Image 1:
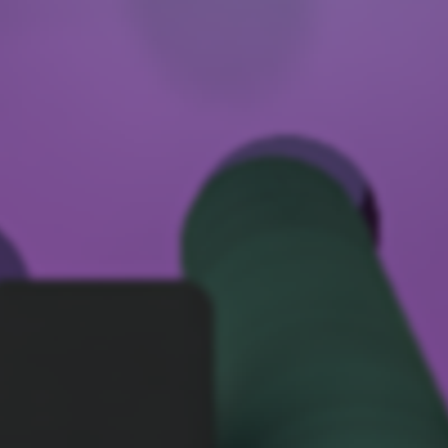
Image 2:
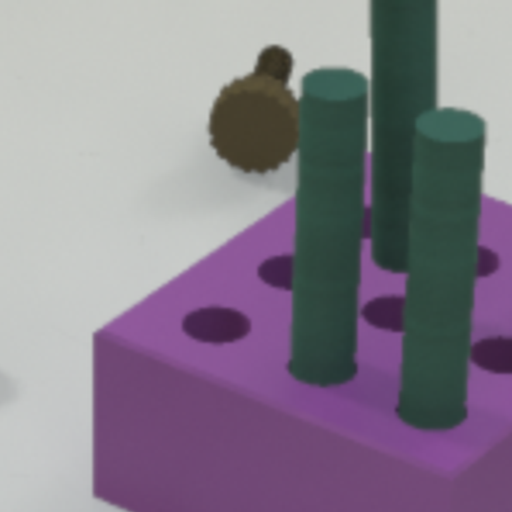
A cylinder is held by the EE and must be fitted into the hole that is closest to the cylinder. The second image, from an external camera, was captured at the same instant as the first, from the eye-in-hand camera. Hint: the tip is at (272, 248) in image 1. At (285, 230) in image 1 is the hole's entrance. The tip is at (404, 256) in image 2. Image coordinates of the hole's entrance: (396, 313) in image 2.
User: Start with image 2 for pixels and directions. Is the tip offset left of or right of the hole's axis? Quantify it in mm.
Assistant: 0.7 mm right
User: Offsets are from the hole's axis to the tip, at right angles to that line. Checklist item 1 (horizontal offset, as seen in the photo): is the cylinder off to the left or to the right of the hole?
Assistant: Right
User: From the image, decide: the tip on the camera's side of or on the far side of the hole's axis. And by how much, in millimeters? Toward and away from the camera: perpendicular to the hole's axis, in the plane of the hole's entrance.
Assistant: 0.2 mm to the far side
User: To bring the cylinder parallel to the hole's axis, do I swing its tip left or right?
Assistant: Left
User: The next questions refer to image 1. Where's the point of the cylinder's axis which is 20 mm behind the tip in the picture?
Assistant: (295, 331)
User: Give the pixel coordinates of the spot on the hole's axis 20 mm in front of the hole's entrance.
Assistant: (287, 292)
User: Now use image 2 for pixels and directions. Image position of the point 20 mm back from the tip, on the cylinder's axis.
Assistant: (404, 119)
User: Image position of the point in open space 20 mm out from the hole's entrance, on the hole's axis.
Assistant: (404, 178)
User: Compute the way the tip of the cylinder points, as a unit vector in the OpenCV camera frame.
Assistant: [0.04, 0.75, 0.66]
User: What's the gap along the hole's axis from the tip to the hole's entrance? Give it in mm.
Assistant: 8.5 mm
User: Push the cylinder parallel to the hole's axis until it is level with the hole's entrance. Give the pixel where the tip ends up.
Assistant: (401, 312)
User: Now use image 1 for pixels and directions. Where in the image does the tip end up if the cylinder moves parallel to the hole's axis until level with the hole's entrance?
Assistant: (272, 224)
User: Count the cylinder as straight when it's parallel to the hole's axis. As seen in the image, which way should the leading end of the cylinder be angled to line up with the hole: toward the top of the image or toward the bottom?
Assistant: bottom
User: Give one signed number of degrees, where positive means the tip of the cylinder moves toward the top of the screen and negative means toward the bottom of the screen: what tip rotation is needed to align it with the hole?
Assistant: -2
